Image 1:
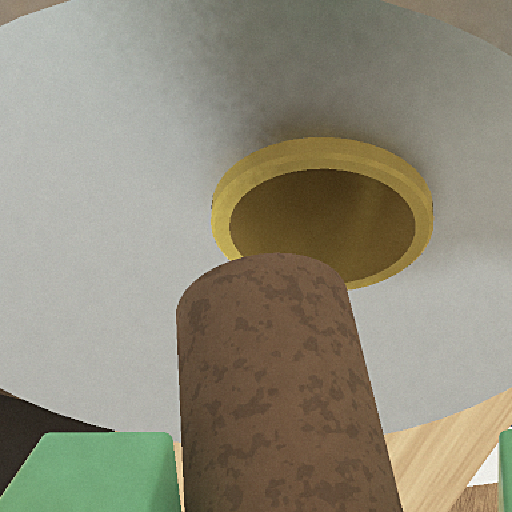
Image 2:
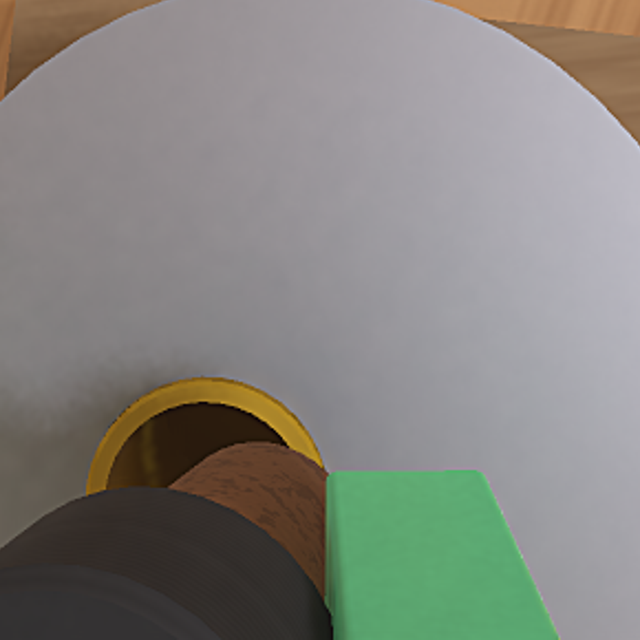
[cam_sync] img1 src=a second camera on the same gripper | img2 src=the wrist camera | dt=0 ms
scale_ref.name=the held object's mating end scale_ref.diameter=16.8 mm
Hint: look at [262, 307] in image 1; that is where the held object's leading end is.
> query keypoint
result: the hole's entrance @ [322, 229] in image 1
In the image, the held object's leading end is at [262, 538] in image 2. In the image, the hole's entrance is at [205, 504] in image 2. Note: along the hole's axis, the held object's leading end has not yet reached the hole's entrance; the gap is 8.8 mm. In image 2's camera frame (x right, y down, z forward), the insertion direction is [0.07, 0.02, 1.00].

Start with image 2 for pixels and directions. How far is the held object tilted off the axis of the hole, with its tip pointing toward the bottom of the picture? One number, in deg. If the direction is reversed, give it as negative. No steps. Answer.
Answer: -1

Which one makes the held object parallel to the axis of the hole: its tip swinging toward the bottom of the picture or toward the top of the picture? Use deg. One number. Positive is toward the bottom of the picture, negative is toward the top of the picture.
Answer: 1

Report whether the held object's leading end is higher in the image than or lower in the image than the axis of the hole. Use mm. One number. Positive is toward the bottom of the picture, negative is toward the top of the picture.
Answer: 0.4

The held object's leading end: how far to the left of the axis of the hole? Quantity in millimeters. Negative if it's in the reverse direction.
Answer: -5.2

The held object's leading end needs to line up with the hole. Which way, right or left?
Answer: left
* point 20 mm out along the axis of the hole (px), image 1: [320, 419]
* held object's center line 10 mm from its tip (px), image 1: [277, 404]
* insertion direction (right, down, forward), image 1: [-0.04, -0.73, 0.68]
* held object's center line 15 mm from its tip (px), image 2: [216, 599]
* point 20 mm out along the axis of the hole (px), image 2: [182, 574]
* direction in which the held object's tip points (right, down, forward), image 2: [0.24, 0.00, 0.97]
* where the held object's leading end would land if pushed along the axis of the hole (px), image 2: [266, 509]
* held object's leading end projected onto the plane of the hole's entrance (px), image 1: [267, 229]
